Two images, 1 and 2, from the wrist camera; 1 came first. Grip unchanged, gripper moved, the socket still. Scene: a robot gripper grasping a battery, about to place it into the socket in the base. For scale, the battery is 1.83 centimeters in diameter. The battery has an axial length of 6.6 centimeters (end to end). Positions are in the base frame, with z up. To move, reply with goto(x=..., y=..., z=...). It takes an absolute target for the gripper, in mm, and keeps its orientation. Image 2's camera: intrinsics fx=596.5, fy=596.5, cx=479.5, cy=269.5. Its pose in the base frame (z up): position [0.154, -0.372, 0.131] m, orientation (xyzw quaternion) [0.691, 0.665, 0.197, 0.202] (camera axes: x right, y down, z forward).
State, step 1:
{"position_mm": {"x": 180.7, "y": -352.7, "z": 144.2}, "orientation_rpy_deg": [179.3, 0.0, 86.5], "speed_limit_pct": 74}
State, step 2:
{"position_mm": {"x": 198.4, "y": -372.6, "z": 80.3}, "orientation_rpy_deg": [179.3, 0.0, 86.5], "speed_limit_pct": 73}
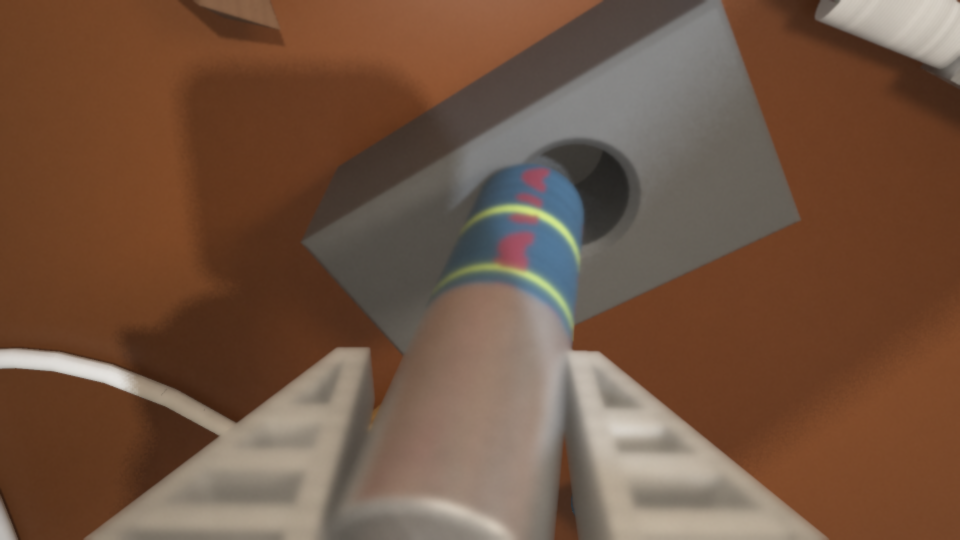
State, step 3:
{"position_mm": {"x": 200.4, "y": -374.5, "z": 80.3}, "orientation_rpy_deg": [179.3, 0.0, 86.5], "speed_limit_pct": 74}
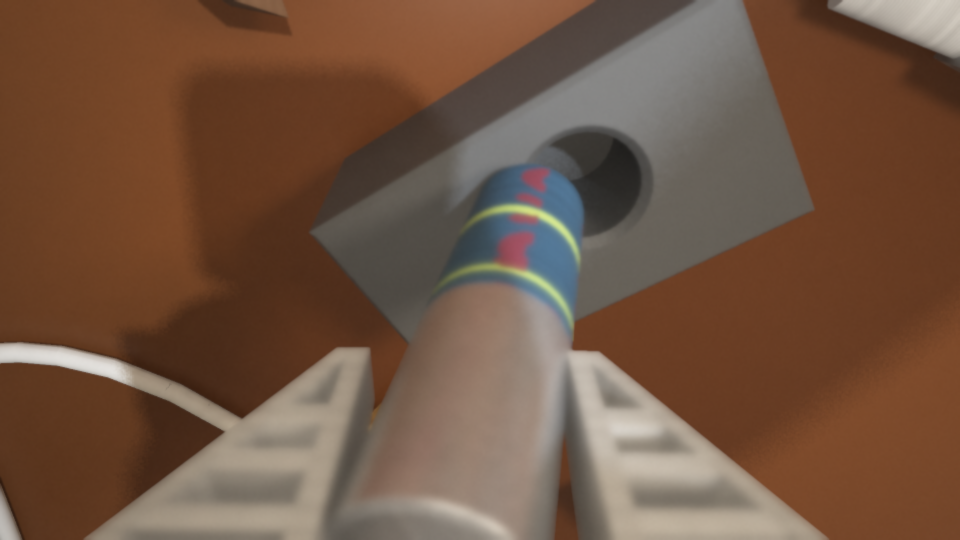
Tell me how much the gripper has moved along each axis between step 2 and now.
{"x": 2.0, "y": -1.9, "z": 0.0}
